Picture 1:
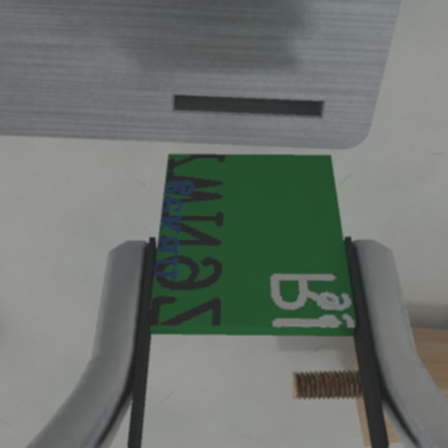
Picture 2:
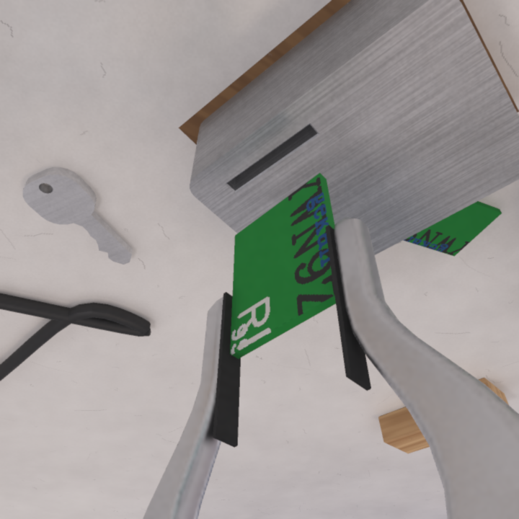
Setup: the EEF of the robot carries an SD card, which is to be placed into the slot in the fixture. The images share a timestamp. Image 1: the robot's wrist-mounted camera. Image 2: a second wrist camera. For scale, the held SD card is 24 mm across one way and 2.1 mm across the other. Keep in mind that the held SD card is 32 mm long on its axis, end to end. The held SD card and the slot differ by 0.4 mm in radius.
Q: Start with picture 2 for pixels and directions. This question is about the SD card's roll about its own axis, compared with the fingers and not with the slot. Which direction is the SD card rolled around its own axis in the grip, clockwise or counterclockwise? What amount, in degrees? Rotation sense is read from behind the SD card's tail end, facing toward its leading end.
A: 0.0°
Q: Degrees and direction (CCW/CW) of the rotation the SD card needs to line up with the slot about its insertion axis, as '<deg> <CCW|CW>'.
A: 3.2 CW
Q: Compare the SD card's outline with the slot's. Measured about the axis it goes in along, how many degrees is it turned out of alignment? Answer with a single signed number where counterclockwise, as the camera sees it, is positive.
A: +3.2 degrees
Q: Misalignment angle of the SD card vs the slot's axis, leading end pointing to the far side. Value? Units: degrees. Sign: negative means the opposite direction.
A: 0.6
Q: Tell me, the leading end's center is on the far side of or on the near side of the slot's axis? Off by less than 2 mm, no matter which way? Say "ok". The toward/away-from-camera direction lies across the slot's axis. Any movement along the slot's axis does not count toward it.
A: ok
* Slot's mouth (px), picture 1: [248, 106]
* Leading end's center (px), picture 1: [249, 159]
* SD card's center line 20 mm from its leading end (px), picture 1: [250, 256]
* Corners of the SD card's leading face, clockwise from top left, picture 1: [168, 152], [331, 153], [329, 165], [169, 164]
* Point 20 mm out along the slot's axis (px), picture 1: [252, 184]
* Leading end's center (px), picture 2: [278, 208]
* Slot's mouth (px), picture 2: [270, 160]
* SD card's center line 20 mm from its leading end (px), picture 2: [282, 275]
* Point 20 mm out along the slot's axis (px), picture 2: [271, 215]
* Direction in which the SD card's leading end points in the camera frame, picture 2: [-0.01, -0.70, 0.72]
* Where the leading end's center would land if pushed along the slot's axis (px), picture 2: [276, 164]
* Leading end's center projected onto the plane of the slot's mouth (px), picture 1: [246, 97]
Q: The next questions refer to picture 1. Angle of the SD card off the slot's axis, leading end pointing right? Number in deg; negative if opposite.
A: 1.0
